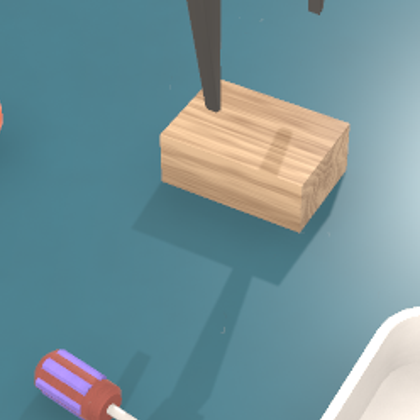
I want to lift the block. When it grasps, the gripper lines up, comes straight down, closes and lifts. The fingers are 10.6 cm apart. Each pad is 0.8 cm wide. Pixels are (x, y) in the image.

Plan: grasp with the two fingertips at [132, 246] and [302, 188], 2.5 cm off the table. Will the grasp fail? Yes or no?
Yes
